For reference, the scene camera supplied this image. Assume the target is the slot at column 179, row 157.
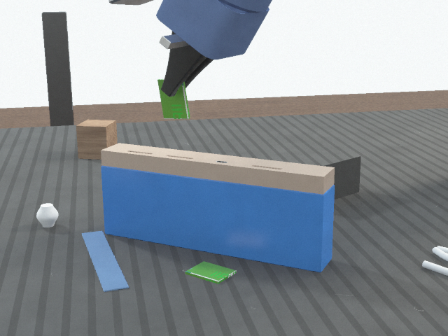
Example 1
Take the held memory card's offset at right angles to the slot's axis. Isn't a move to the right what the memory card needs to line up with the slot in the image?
Yes

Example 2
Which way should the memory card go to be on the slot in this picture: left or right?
right

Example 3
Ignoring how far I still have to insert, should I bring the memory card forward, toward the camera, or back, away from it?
I should bring it back.

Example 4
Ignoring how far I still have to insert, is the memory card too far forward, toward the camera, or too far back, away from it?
It's too far forward.

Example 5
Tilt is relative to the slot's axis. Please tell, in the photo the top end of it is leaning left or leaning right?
left
